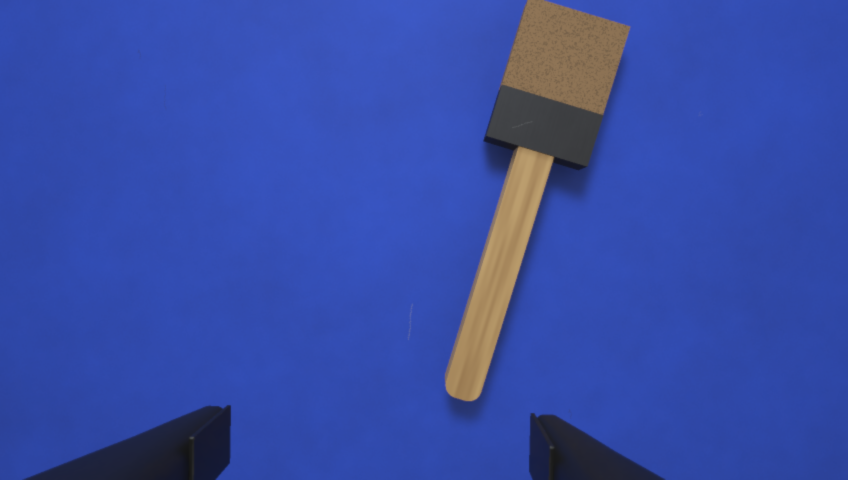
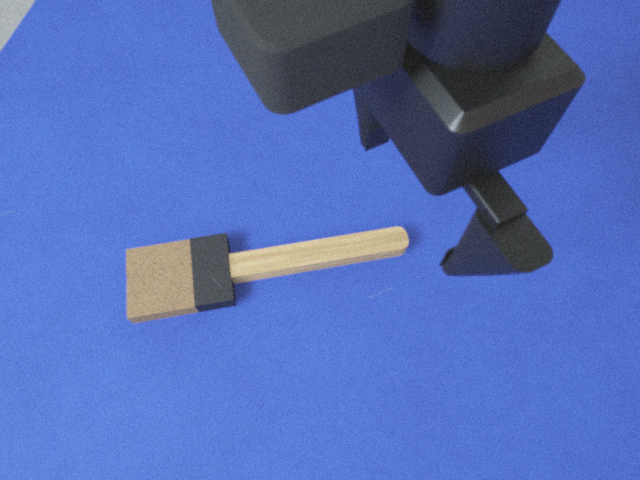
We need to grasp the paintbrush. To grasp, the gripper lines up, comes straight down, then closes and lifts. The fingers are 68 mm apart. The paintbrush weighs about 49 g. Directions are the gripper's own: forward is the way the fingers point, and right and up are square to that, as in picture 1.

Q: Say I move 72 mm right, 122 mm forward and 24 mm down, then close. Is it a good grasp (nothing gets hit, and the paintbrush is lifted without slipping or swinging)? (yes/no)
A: no

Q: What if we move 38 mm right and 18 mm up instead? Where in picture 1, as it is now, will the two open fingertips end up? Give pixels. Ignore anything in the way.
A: (398, 361) and (699, 369)

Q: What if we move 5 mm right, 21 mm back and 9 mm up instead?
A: (206, 437) and (585, 448)

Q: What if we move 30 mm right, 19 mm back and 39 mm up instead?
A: (351, 271) and (723, 279)
